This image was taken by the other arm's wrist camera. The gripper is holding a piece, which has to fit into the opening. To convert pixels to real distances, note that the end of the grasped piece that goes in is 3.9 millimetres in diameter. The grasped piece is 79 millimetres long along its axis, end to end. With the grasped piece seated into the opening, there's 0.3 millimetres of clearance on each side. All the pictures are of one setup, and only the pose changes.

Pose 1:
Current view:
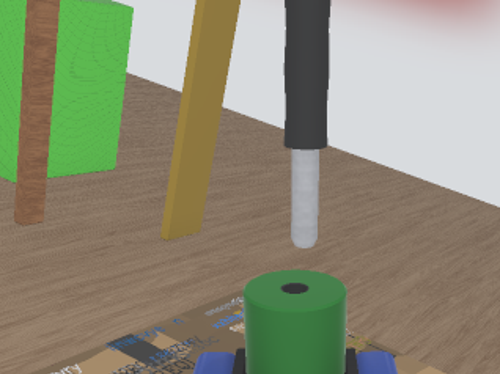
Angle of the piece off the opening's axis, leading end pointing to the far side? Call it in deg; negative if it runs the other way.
-1.9
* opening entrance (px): [294, 288]
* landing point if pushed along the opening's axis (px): [304, 314]
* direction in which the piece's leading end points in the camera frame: [-0.02, 0.89, 0.46]

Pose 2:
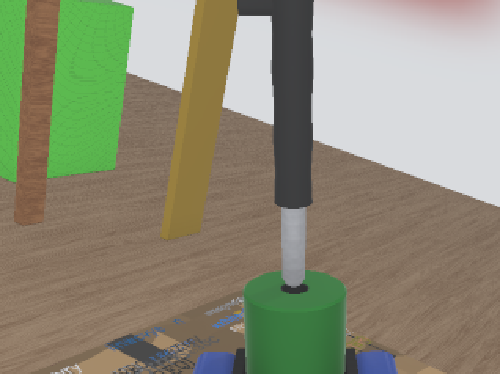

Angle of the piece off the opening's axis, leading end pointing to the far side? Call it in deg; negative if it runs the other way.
4.8
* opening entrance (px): [294, 288]
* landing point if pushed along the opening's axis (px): [293, 284]
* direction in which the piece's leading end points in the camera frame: [-0.01, 0.83, 0.56]

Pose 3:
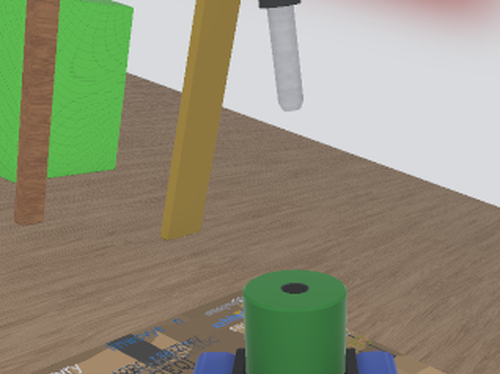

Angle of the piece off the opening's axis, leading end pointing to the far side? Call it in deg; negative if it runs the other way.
0.6
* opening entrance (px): [294, 288]
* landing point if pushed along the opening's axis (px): [293, 282]
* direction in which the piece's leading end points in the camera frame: [0.11, 0.86, 0.50]

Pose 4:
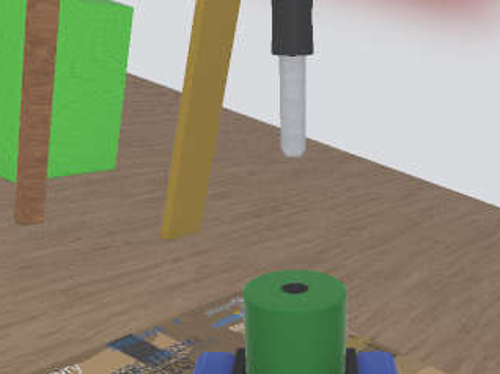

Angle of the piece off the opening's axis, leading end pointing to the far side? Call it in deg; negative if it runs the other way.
0.0
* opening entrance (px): [294, 288]
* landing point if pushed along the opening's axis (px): [294, 288]
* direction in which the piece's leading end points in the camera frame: [0.00, 0.87, 0.49]

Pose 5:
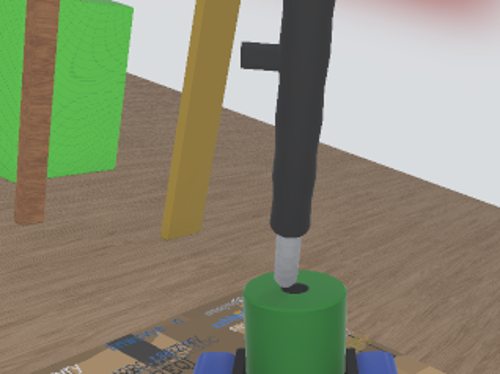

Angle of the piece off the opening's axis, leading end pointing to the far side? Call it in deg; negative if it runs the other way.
30.5
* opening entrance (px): [294, 288]
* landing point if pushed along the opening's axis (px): [285, 288]
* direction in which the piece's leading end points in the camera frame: [-0.08, 0.50, 0.86]

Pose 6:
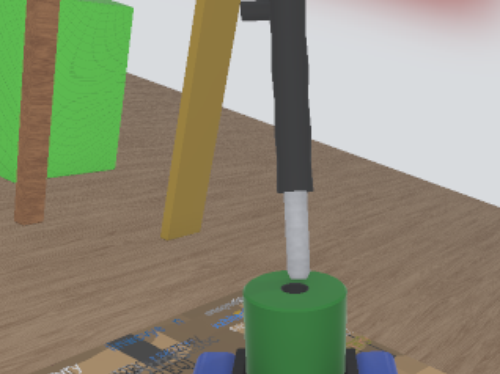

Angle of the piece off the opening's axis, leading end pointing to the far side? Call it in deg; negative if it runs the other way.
-19.2
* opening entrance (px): [294, 288]
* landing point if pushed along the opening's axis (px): [299, 282]
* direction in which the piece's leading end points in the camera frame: [0.04, 0.98, 0.18]

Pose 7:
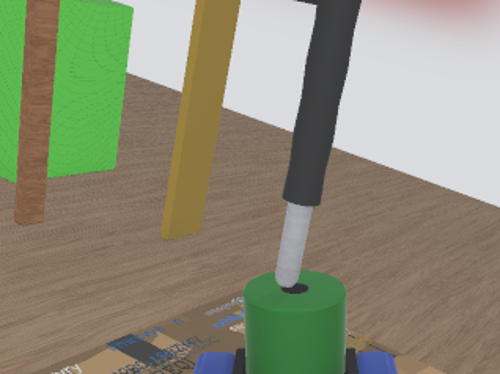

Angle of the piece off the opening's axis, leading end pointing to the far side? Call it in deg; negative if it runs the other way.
1.6
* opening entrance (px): [294, 288]
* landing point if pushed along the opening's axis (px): [285, 293]
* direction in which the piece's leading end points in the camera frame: [-0.19, 0.84, 0.50]

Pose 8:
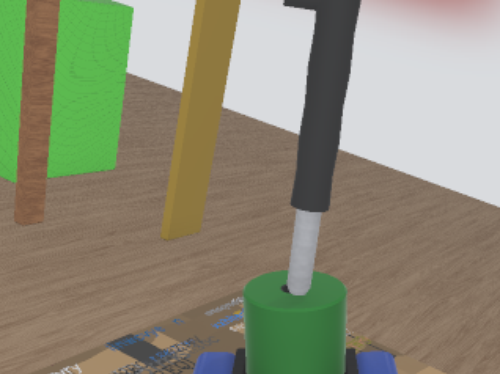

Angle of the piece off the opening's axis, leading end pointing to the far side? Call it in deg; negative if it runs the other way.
-0.7
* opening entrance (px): [294, 288]
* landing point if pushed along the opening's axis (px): [297, 296]
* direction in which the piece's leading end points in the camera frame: [-0.14, 0.87, 0.47]
